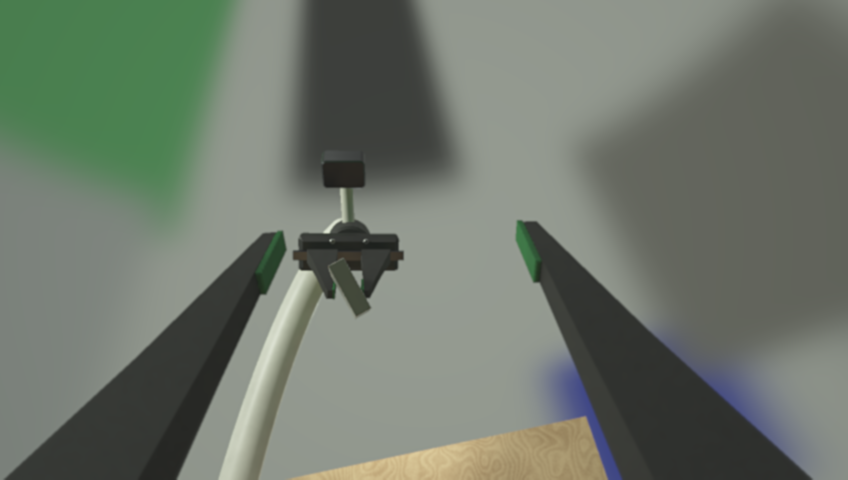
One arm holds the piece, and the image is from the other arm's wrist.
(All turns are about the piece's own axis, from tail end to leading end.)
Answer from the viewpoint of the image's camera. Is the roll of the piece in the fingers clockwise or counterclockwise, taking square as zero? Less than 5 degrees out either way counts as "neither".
counterclockwise

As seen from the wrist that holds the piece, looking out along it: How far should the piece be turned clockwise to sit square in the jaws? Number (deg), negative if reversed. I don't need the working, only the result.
-29

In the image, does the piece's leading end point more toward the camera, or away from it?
toward

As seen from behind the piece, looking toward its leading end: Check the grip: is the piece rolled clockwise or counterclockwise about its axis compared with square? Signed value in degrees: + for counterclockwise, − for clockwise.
-29
